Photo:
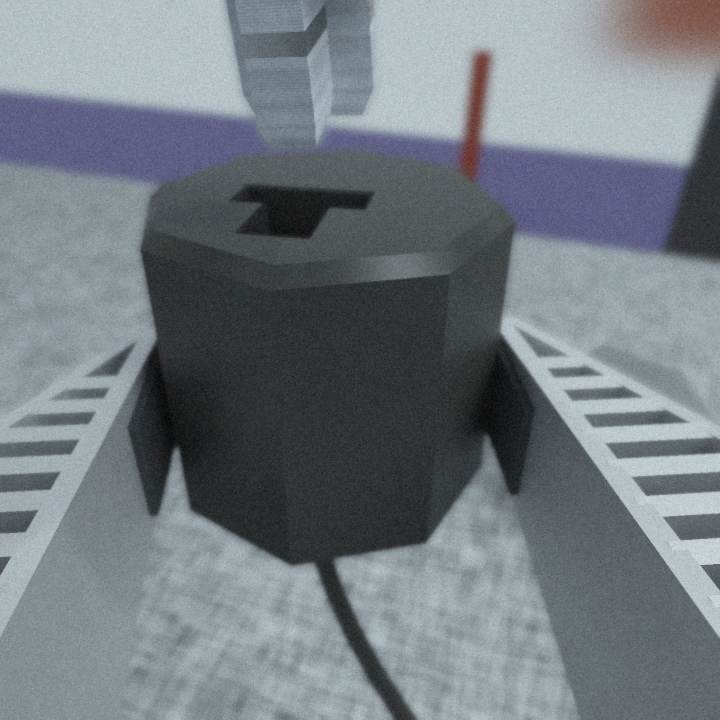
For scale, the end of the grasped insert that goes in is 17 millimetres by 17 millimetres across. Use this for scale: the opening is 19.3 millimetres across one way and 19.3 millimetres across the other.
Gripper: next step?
Swing the grasped insert's tail end 5.1 degrees right and 7.5 degrees farther from the camera, pivoting on its leading end. Roll it 2.1 degrees clockwise, as seen from its tail end. Shift the grasped insert 0.2 cm left and 0.4 cm farther from the camera. Then guide it straight in.

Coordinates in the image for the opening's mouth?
(292, 209)

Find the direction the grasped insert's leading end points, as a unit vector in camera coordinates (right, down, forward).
[0.07, 0.76, 0.64]

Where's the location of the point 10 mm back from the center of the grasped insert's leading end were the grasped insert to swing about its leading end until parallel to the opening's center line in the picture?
(300, 36)

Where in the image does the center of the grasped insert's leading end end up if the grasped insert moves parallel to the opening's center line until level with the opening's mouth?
(308, 219)
